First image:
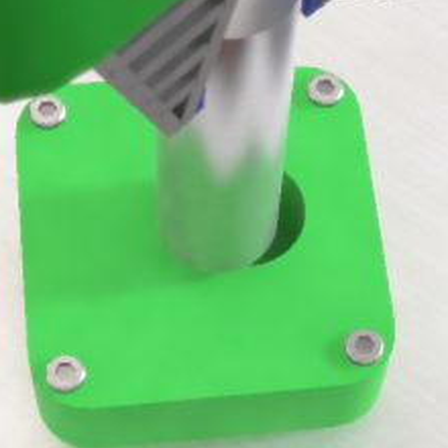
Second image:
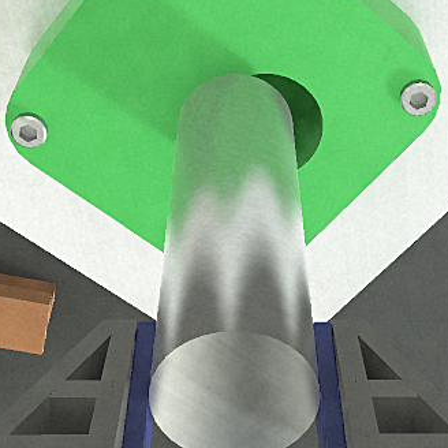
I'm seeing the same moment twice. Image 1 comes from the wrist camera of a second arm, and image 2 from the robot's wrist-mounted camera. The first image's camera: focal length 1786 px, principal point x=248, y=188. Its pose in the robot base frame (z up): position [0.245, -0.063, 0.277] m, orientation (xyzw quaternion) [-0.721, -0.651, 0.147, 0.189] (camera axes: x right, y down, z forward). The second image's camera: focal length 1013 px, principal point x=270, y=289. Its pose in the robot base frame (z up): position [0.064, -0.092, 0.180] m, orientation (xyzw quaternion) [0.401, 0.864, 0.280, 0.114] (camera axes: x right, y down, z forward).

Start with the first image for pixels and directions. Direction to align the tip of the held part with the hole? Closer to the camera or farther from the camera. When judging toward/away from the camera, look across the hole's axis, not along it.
farther
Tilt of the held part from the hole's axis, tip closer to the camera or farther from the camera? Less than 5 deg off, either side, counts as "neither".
neither
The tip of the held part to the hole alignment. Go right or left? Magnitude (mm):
4.3 mm right
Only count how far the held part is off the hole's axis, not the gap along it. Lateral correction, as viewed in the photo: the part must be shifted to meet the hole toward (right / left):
Right
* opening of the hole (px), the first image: x=244, y=210
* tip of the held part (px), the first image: x=217, y=218
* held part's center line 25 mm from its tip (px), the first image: x=220, y=139
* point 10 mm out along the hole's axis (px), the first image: x=247, y=181
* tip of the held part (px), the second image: x=235, y=127
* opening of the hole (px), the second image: x=265, y=127
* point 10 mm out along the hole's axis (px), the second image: x=266, y=156
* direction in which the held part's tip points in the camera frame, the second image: [-0.03, -0.58, 0.82]
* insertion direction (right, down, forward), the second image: [-0.03, -0.58, 0.82]
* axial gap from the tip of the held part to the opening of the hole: 2.6 mm
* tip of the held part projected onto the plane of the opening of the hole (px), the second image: x=235, y=120
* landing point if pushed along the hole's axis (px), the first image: x=216, y=225
